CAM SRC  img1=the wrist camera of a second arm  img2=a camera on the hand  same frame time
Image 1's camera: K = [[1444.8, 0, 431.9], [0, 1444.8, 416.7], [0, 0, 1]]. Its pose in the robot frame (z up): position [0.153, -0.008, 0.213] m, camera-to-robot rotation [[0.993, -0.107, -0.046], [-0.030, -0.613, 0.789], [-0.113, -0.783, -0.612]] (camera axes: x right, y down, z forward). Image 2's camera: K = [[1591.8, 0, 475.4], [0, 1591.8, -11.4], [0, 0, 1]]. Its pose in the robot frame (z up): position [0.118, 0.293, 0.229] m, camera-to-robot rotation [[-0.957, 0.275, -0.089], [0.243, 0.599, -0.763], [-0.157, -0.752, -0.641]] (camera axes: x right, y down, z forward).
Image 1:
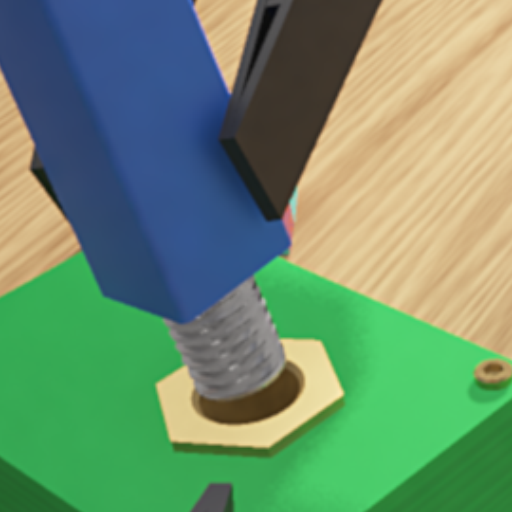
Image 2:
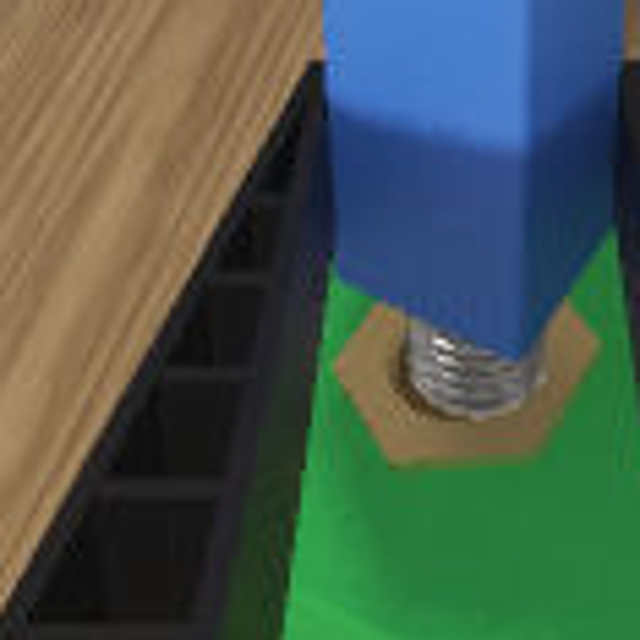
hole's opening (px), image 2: (464, 353)
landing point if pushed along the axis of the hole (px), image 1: (243, 379)
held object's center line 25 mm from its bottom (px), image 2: (477, 214)
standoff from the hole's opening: 1.3 mm
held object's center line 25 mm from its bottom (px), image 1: (184, 241)
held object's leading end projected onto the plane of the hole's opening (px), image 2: (478, 370)
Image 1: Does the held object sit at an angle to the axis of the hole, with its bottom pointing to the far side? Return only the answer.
no
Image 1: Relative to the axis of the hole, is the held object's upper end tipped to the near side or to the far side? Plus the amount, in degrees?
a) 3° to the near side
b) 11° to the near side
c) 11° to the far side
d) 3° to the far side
d
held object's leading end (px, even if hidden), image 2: (477, 363)
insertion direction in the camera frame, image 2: [0.16, 0.75, 0.64]
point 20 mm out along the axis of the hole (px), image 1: (222, 283)
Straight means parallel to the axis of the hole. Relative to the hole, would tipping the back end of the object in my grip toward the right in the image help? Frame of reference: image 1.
Yes
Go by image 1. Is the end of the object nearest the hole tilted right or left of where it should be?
right
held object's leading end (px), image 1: (241, 372)
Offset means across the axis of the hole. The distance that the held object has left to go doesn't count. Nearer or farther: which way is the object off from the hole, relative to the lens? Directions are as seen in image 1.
Farther
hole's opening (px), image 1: (248, 389)
